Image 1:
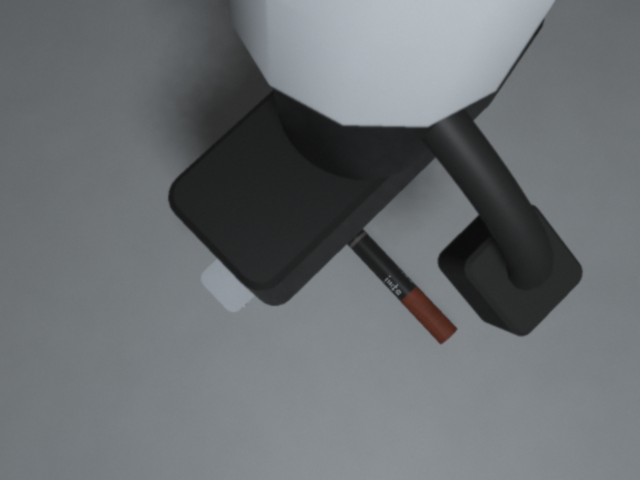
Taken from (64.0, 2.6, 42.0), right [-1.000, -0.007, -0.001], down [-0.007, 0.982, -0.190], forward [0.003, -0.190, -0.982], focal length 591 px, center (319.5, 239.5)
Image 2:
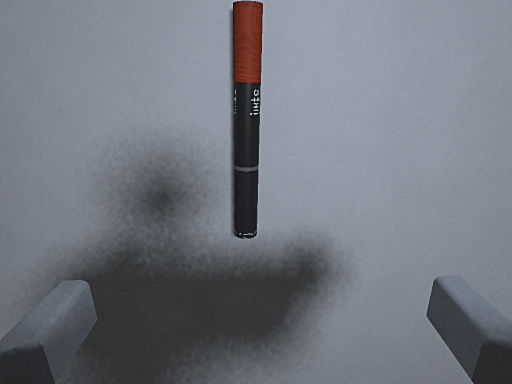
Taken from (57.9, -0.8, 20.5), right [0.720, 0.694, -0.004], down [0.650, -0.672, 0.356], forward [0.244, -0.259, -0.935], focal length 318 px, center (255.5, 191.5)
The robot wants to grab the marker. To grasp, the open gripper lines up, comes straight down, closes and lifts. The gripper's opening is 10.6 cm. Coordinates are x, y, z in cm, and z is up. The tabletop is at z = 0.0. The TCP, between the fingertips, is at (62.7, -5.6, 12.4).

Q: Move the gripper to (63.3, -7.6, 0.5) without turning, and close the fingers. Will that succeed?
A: Yes

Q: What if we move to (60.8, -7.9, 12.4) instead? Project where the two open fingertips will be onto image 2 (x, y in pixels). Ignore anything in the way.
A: (3, 310) and (334, 306)

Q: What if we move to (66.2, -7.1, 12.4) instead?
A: (153, 383) and (452, 380)

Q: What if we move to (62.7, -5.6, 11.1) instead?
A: (111, 277) and (411, 273)
